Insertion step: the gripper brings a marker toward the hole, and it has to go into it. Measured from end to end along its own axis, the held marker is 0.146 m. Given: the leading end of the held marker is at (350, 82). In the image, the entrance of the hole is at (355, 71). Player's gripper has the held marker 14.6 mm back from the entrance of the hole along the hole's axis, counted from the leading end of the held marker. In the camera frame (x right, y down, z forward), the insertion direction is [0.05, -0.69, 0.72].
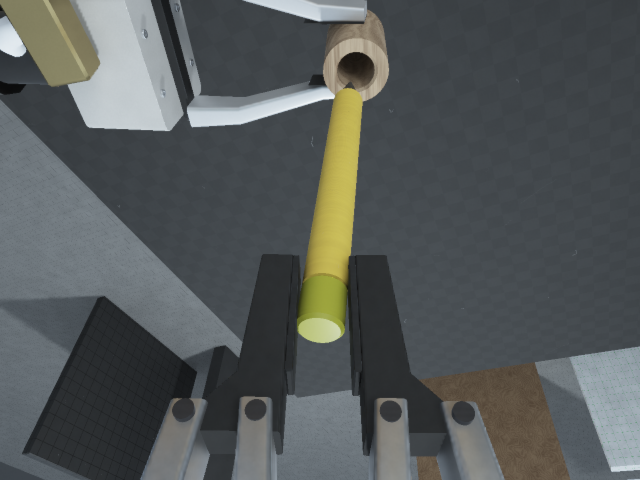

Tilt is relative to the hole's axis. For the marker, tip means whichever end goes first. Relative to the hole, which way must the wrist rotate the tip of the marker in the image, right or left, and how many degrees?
Left, 3 degrees
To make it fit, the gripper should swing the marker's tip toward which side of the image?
Left
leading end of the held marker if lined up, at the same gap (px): (355, 84)
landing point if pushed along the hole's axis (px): (350, 70)
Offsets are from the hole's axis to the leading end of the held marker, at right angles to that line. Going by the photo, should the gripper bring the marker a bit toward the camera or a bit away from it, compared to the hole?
A bit away from the camera, 0.9 mm.
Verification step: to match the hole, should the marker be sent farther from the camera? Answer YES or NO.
YES
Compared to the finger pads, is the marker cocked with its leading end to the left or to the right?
right
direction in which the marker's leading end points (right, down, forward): [0.10, -0.70, 0.71]
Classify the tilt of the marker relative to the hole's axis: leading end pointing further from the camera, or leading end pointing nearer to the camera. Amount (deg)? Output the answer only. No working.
1 degree nearer
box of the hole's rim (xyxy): [337, 53, 374, 89]
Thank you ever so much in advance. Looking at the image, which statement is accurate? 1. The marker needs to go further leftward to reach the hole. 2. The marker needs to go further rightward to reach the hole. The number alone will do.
2
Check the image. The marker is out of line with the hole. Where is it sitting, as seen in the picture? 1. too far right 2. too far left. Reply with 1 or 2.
2
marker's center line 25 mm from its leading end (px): (347, 107)
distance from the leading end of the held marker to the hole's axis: 2.9 mm
